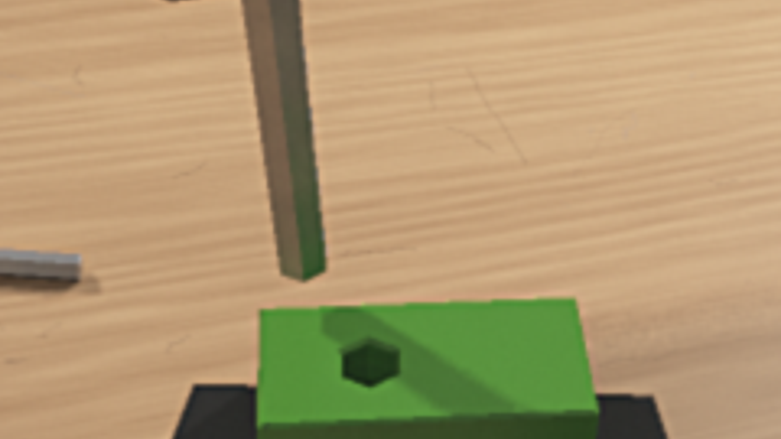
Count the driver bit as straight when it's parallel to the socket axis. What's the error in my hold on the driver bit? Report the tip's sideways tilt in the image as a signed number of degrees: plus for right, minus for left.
2°

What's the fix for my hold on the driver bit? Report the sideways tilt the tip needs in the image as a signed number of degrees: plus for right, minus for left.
-2°

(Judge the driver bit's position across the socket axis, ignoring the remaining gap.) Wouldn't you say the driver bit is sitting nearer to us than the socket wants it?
No

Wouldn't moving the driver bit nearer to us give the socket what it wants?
Yes

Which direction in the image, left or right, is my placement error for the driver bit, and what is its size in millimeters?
Left, 5.3 mm
